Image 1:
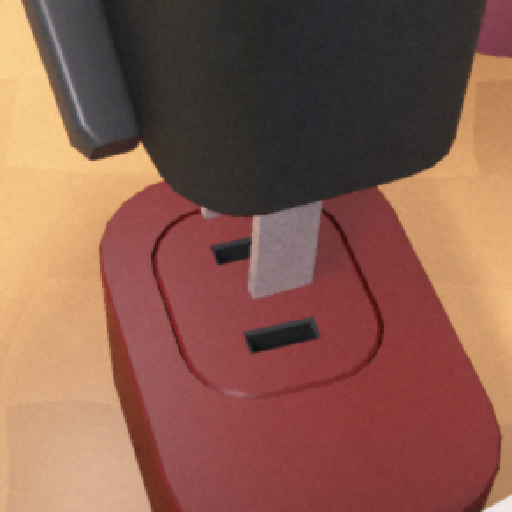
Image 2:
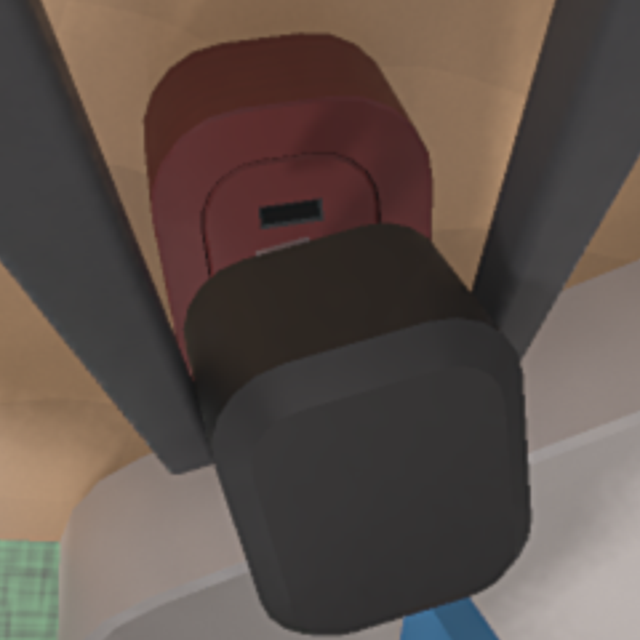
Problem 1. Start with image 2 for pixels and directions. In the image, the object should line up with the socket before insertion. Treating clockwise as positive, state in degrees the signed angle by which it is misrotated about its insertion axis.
-6°
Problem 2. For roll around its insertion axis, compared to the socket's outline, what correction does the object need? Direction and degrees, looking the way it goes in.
Clockwise 6°
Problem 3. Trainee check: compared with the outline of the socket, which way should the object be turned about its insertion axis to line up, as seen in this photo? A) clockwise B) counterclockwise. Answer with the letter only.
A
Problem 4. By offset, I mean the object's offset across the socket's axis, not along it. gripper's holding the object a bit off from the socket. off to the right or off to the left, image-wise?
to the left
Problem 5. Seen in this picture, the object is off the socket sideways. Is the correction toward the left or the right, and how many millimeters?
Toward the right, 1.5 mm
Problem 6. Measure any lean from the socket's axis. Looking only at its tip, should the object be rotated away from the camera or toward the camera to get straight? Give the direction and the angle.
Toward the camera, 5°
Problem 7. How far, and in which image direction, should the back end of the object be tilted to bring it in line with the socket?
4° to the left
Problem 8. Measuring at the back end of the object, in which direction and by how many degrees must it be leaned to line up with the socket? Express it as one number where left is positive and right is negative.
+4°
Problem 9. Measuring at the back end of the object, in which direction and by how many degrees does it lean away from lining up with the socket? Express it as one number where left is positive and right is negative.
-4°
